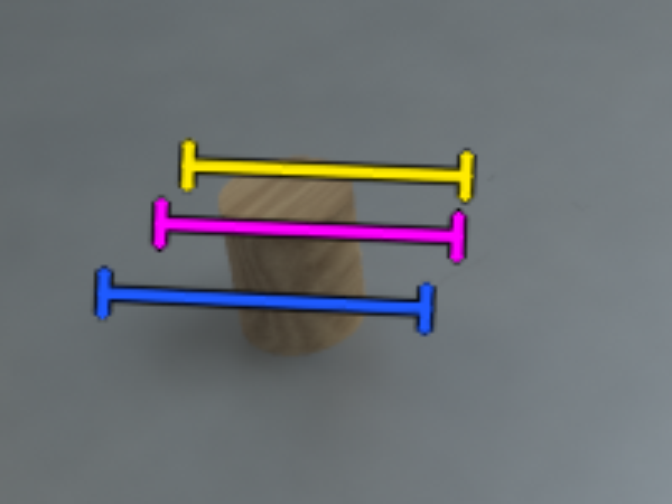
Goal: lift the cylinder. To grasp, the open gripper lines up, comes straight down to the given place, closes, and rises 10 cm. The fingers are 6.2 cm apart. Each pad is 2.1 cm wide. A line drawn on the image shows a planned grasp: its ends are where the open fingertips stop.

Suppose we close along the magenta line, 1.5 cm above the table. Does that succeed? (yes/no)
yes
